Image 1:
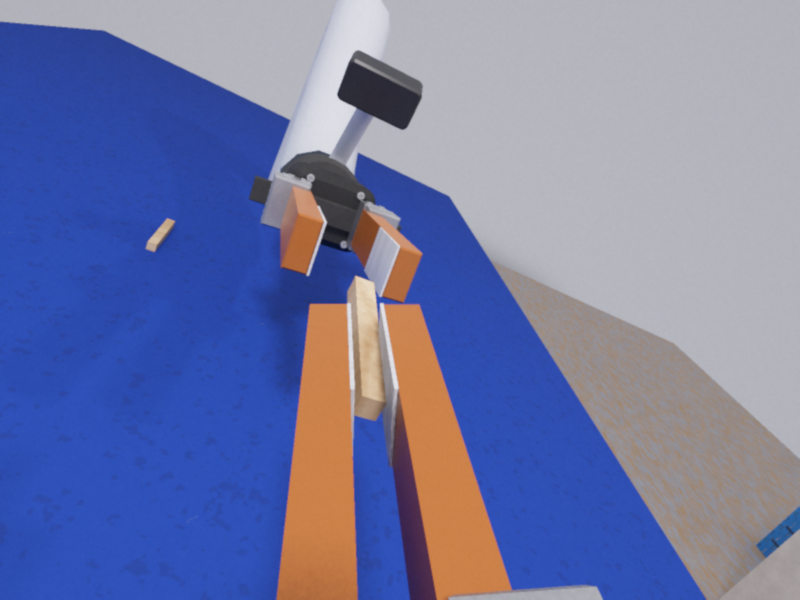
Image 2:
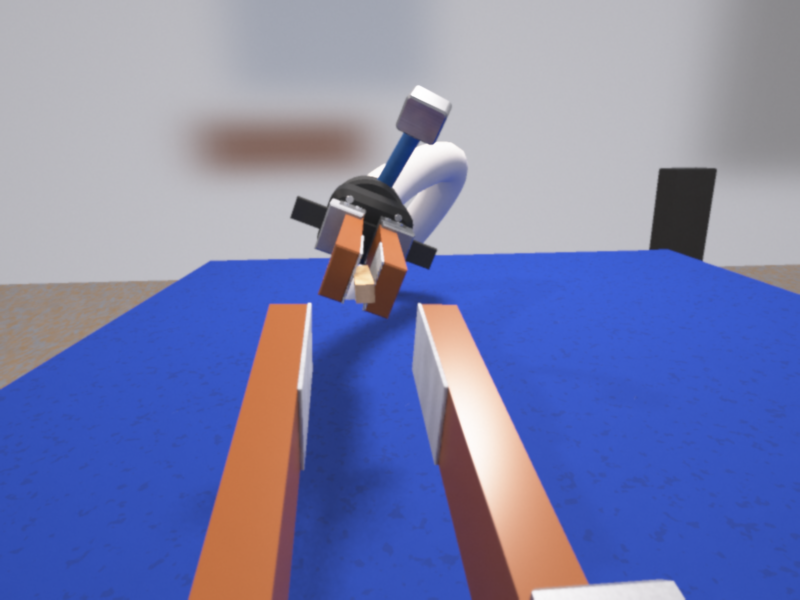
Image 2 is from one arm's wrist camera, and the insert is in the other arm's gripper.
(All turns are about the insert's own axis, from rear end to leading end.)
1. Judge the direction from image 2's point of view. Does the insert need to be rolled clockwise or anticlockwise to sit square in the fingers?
clockwise
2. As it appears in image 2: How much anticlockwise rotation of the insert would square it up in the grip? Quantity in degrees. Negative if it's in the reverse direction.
-23
